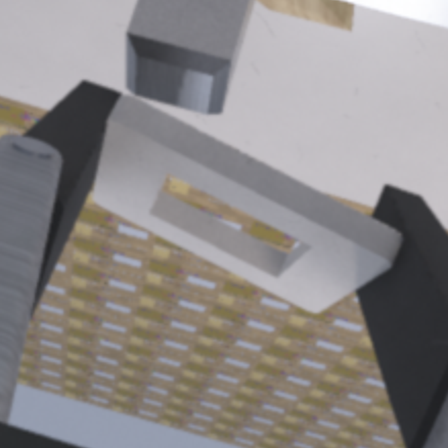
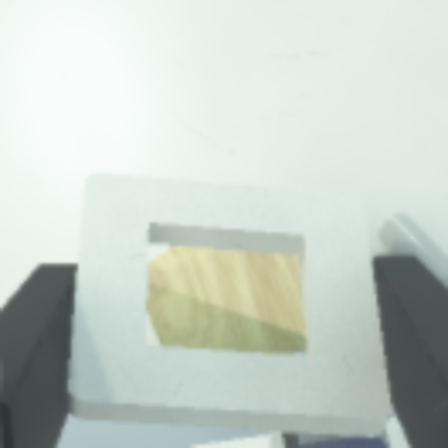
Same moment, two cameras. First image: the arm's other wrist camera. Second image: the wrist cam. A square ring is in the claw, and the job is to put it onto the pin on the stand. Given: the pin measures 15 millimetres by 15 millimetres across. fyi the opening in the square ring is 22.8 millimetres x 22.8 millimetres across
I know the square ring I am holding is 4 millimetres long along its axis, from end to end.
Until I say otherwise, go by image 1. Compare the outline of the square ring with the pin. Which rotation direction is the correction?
Counterclockwise

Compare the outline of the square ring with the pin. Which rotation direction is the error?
Clockwise

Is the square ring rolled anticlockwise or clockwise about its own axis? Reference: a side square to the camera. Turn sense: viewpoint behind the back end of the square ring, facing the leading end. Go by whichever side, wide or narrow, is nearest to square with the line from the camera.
clockwise

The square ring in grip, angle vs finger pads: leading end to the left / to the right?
right

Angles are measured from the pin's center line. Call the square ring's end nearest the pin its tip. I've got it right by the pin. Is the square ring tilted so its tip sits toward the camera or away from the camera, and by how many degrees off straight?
Tip toward the camera, 7°

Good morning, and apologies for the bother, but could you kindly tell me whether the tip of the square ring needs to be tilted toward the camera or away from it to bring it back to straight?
Away

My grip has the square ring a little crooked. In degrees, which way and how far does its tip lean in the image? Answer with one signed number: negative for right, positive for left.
-10°

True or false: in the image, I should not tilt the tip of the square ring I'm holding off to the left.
False

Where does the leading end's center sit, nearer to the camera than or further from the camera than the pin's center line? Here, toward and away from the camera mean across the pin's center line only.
further

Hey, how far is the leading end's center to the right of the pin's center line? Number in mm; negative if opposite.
14

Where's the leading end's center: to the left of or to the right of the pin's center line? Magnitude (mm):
right, 14 mm
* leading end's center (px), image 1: (237, 204)
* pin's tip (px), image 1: (172, 86)
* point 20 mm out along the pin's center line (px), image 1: (133, 209)
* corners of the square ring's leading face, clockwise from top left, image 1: (122, 89), (408, 235), (325, 292), (103, 179)
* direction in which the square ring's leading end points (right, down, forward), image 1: [0.42, -0.86, 0.29]
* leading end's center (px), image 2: (224, 307)
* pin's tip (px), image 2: (330, 404)
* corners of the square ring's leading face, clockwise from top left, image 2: (83, 192), (355, 215), (386, 439), (66, 420)
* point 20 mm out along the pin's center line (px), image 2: (338, 329)
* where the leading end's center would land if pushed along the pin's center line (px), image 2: (226, 342)
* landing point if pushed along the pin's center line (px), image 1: (251, 151)

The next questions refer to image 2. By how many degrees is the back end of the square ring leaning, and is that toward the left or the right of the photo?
9°, toward the right.

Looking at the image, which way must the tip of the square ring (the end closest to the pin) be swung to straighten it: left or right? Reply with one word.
right
